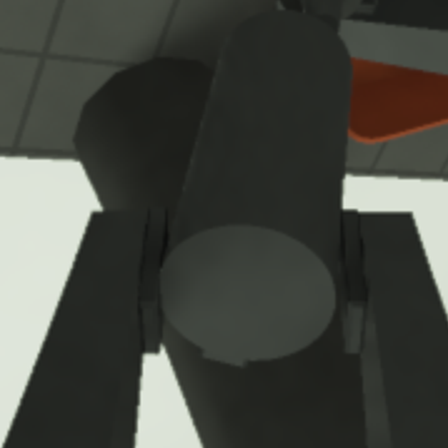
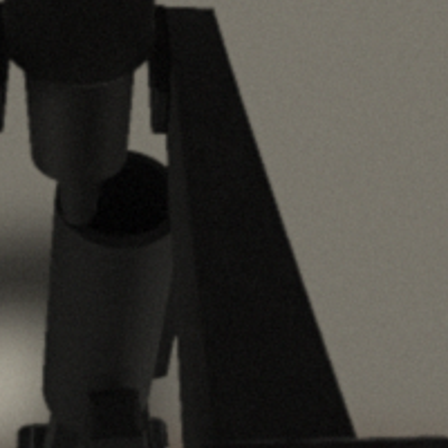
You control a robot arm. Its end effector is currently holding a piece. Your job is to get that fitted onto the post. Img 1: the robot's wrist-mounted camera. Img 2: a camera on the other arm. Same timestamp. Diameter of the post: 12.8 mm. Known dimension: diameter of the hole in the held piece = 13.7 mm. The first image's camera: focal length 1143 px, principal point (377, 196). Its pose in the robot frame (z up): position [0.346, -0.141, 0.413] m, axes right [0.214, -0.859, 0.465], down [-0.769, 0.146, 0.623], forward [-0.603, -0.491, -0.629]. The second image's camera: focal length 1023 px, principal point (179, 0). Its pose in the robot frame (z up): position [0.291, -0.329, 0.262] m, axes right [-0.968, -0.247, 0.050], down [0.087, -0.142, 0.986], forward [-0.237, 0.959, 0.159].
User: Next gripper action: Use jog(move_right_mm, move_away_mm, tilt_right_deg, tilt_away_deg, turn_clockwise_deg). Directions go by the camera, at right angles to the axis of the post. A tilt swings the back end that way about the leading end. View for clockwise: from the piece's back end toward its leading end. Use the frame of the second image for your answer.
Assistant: jog(-5.1, -4.9, 3, -6, 0)
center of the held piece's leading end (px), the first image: (286, 69)
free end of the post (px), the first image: (324, 27)
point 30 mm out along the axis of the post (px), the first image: (336, 174)
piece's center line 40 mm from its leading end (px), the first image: (251, 268)
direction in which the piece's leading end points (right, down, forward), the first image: [0.02, -0.58, 0.81]
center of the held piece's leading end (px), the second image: (120, 194)
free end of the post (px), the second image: (79, 214)
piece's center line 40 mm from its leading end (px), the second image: (98, 369)
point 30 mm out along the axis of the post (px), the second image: (78, 371)
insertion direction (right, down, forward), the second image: [0.05, -0.84, -0.53]
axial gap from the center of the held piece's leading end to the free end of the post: 1 mm
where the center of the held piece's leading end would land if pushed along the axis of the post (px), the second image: (120, 187)
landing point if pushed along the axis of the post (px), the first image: (286, 63)
